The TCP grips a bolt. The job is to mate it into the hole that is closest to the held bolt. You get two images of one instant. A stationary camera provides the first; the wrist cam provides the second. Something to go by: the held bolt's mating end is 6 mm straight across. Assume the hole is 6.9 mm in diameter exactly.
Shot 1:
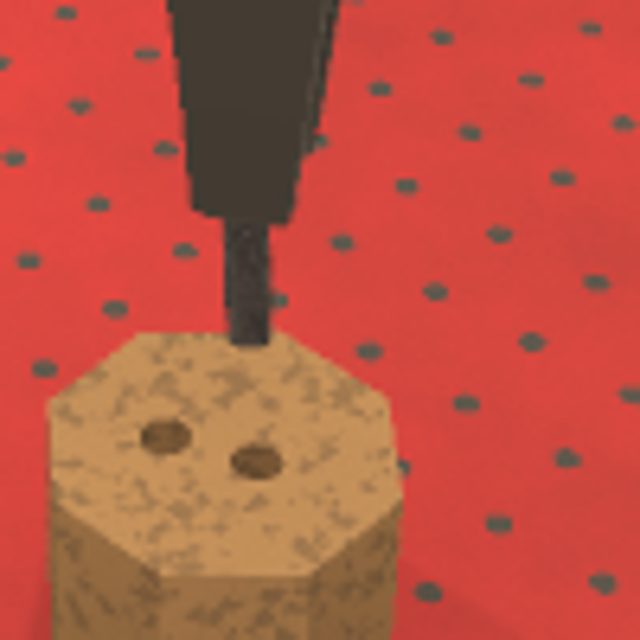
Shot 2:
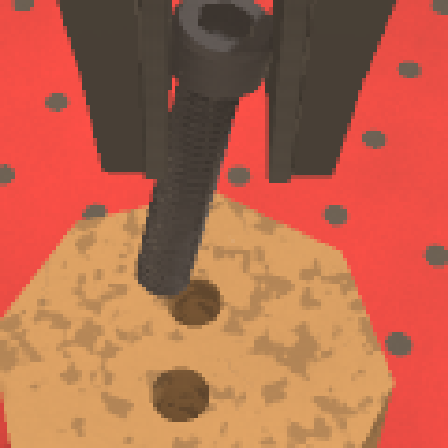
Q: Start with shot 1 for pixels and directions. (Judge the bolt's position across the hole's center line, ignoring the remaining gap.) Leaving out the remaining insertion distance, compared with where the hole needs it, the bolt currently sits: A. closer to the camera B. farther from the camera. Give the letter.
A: A
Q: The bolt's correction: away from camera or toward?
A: Away from the camera.
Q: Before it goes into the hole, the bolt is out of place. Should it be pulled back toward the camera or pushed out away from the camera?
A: Pushed out
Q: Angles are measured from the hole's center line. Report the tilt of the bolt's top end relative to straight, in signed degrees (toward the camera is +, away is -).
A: -9.8°
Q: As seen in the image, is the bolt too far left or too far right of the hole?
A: Too far left
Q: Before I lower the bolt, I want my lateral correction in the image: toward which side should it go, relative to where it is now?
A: The right.
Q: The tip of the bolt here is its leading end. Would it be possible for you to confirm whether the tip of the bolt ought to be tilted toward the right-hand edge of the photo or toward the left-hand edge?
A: It ought to be tilted toward the left-hand edge.
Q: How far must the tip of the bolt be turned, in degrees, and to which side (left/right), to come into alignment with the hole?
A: 4.3 degrees, left
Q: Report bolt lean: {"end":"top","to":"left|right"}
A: {"end":"top","to":"left"}
